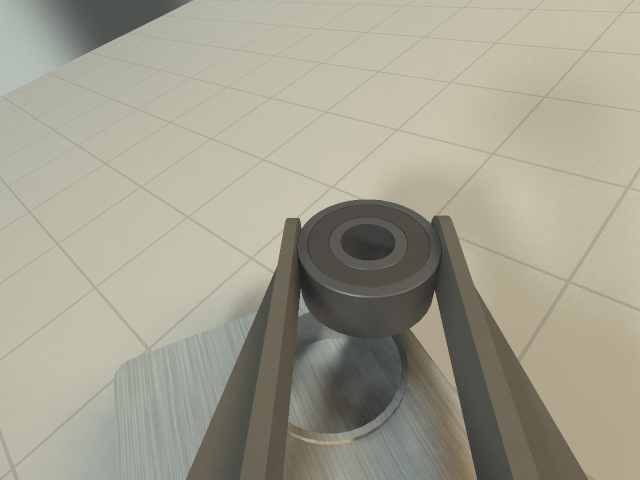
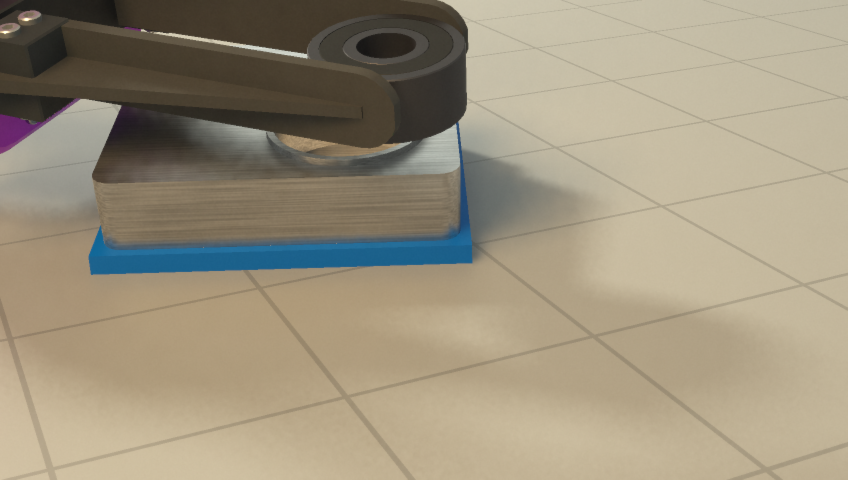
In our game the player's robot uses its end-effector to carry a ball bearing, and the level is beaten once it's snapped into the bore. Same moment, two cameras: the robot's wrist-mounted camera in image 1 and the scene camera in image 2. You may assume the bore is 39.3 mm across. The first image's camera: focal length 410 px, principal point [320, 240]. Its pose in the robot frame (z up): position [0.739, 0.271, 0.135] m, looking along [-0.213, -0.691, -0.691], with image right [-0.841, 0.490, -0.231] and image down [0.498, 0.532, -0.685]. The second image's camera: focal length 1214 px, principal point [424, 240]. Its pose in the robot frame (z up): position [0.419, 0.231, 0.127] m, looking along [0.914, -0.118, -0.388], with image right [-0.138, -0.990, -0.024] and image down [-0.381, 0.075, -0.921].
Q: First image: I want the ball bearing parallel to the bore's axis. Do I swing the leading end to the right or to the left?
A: Right

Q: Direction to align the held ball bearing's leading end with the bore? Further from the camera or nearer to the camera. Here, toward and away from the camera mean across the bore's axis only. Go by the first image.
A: Nearer

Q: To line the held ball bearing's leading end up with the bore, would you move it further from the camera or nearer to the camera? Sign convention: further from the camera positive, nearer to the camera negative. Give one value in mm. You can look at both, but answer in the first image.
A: -17.9
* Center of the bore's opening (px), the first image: [330, 363]
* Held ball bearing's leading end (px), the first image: [366, 283]
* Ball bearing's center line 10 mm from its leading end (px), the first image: [367, 258]
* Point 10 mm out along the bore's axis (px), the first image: [328, 342]
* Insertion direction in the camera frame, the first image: [0.09, 0.74, 0.66]
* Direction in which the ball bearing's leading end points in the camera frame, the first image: [0.05, 0.74, 0.67]
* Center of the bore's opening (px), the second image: [346, 121]
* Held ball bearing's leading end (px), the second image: [389, 106]
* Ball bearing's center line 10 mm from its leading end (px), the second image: [387, 69]
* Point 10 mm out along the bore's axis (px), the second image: [344, 87]
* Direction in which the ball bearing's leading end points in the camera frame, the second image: [0.04, 0.83, 0.56]
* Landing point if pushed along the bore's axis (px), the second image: [391, 151]
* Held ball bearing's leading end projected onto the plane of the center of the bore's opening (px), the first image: [366, 310]

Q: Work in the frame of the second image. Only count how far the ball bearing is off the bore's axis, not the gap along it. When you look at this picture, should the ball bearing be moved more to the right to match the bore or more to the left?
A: left
